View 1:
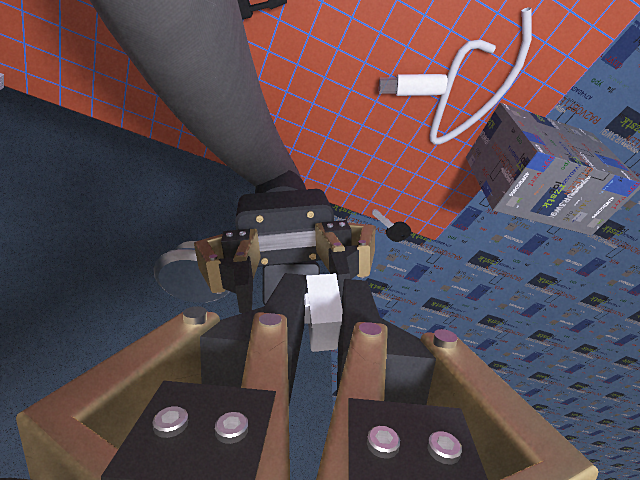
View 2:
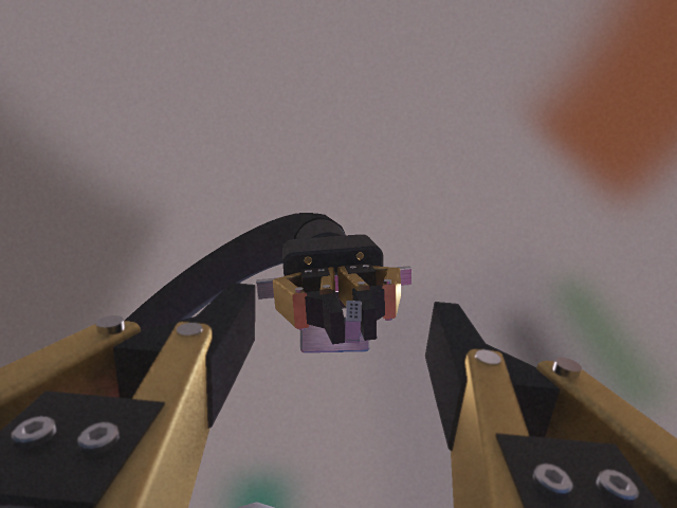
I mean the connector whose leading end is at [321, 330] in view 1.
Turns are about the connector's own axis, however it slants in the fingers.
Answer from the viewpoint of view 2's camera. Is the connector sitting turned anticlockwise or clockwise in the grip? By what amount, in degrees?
clockwise, 11.8°

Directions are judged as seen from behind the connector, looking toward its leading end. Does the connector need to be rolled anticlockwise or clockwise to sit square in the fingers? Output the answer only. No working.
clockwise

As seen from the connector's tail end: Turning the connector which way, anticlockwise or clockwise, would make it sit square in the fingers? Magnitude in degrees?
clockwise, 11.8°

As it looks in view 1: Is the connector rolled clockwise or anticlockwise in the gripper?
anticlockwise

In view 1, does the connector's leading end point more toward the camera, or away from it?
away
